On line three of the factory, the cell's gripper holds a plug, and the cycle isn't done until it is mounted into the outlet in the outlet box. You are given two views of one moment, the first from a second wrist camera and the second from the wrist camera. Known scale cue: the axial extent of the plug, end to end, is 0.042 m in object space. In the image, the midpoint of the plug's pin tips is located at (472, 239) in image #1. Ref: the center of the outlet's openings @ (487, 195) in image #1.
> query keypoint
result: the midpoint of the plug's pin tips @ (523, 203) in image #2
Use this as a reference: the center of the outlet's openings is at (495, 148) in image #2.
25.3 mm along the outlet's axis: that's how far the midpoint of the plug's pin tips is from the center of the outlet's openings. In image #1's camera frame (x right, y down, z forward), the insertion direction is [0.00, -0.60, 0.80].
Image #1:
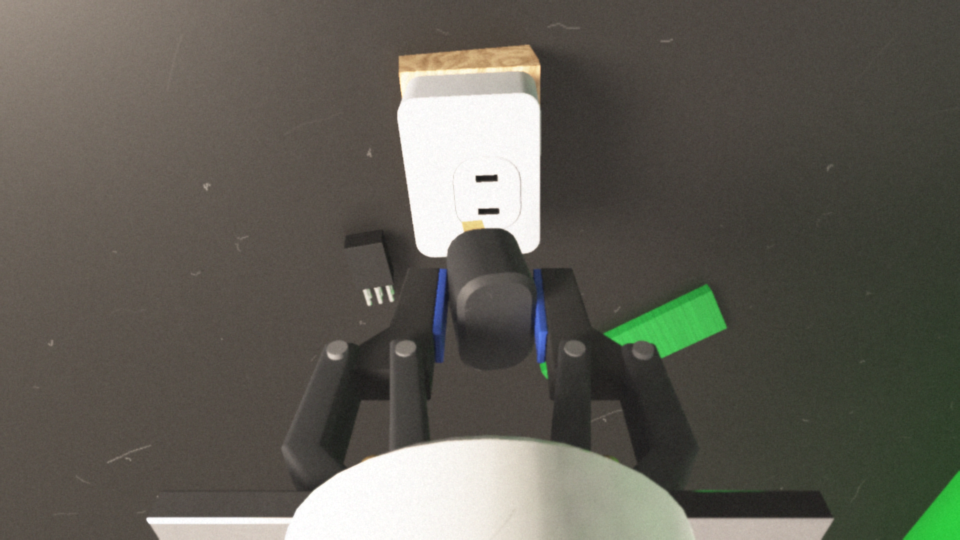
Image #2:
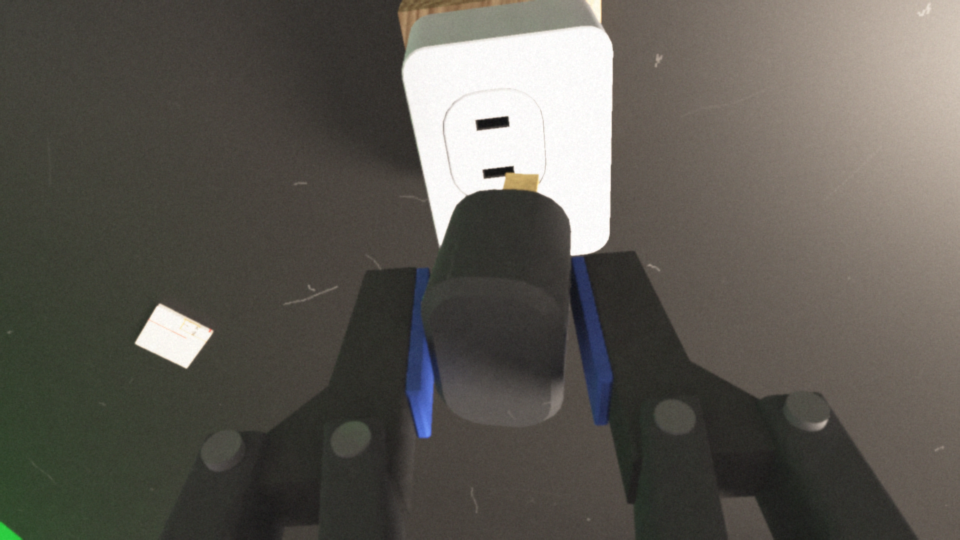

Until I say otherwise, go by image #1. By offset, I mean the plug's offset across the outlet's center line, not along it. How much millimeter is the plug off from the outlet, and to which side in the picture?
4.6 mm to the left
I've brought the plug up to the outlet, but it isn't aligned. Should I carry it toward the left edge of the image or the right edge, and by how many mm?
The right edge, 4.6 mm
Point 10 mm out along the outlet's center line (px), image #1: (487, 210)
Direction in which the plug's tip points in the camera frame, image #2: [0.15, -0.66, 0.74]
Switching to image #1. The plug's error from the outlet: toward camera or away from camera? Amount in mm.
Away from camera, 1.5 mm.
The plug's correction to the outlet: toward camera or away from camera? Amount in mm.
Toward camera, 1.5 mm.
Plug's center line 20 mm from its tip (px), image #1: (483, 277)
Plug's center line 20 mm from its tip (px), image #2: (511, 269)
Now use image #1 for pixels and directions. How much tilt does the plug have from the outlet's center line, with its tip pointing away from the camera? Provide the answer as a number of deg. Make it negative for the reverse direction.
1
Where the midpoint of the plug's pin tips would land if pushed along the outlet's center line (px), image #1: (474, 198)
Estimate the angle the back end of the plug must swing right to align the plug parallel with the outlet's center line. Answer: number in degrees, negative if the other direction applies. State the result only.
-10
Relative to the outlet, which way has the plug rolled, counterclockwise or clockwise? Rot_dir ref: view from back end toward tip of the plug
Clockwise
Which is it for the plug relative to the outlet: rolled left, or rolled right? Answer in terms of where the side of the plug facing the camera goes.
Right
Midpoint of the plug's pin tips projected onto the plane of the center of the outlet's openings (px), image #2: (515, 142)
